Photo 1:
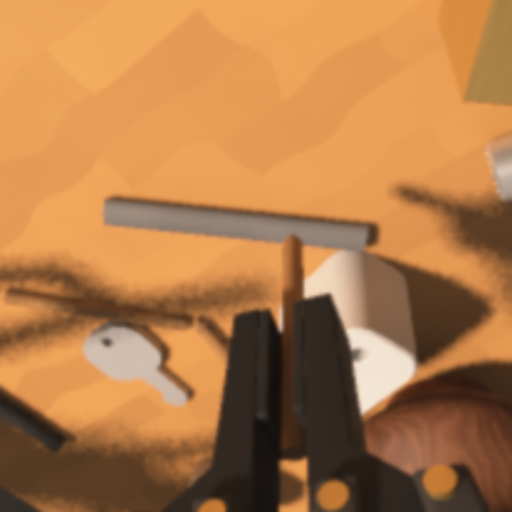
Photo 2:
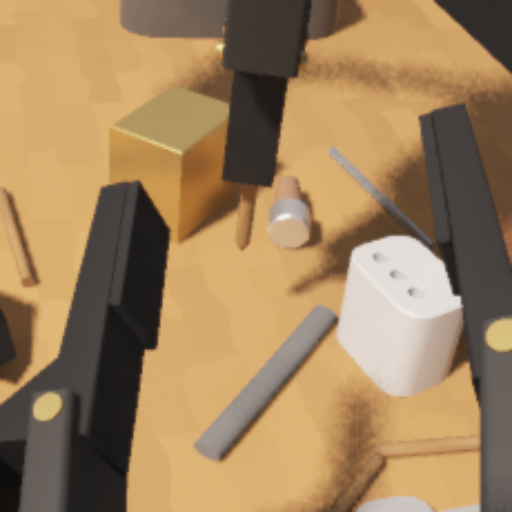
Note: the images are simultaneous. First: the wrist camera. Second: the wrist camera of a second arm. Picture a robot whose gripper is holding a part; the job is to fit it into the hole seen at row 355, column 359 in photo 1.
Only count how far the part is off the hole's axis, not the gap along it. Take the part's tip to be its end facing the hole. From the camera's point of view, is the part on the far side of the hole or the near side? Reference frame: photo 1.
The near side
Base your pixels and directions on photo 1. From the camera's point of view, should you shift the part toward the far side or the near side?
The far side
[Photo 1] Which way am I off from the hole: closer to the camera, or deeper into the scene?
Closer to the camera.
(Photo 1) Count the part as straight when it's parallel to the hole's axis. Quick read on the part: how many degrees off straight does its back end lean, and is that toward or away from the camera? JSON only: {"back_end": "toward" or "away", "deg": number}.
{"back_end": "away", "deg": 2}
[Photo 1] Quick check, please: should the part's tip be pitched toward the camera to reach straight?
No
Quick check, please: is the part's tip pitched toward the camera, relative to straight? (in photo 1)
Yes
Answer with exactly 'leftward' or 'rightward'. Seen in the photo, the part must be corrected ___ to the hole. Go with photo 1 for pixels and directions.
rightward
